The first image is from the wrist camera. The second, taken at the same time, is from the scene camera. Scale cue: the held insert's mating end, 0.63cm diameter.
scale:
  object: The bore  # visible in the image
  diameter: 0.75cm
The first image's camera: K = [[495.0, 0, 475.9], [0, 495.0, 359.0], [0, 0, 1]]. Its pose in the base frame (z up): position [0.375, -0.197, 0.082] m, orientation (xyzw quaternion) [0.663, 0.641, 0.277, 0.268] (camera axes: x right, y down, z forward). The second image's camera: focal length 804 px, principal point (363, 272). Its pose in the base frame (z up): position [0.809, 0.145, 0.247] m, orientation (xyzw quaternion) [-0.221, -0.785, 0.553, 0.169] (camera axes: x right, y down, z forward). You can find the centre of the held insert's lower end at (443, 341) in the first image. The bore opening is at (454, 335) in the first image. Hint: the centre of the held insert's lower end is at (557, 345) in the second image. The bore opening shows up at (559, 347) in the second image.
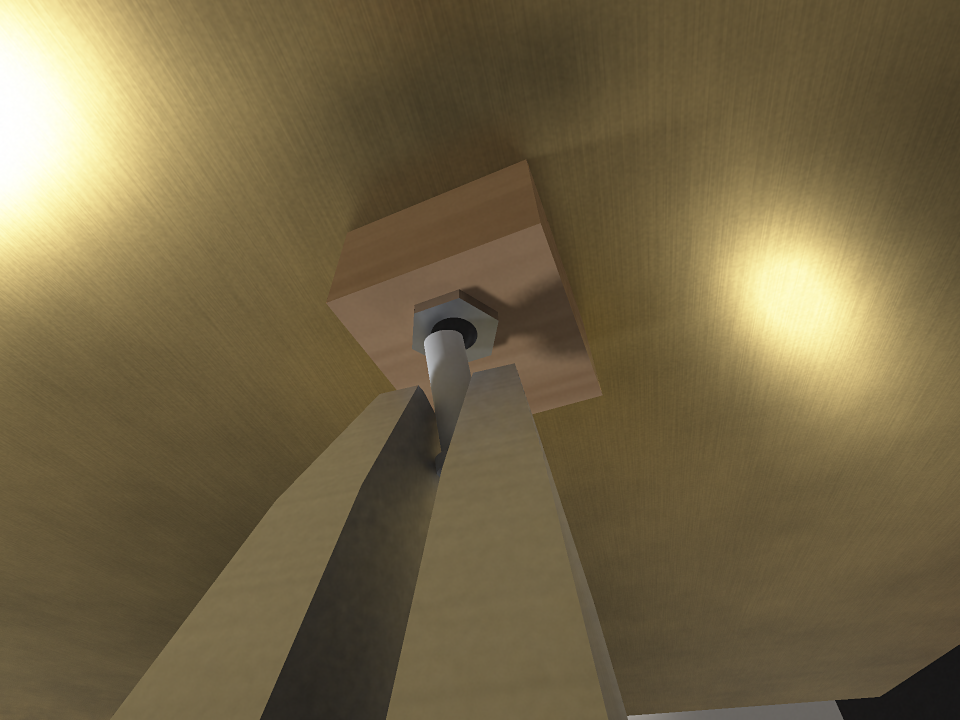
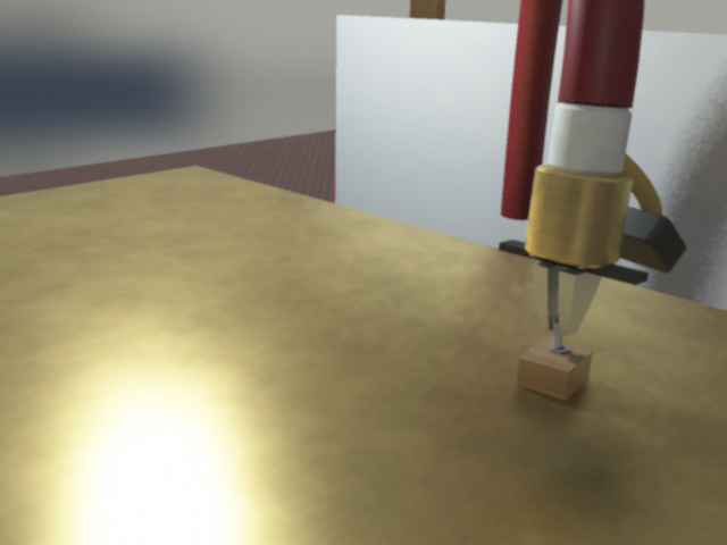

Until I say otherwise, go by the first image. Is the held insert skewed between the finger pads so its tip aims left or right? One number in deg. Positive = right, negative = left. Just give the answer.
-5
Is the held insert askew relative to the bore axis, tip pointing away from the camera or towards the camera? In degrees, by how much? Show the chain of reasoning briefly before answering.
If it were straight, the held insert would be seen about 43° from end-on
It's seen about 57° from end-on
Its tail end leans 57 - 43 = 14° away from the camera, so its tip points towards the camera
Answer: 14 deg towards
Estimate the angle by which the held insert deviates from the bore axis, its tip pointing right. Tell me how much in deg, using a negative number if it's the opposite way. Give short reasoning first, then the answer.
Tip at (443, 341)
10 mm back along its center line: (453, 396)
If it were straight, that would be at (442, 388)
The difference has a component of 12.0 px right
At about 6.79 px/mm, that's 12.0 / 6.79 = 1.8 mm
Its tail end leans asin(1.8 / 10) = 10° that way, so its tip points left
Answer: -10
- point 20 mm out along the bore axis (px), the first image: (453, 437)
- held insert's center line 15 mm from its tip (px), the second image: (558, 327)
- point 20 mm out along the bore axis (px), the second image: (562, 319)
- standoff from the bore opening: 1.0 mm
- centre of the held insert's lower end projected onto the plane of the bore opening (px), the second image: (557, 346)
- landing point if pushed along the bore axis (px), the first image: (443, 336)
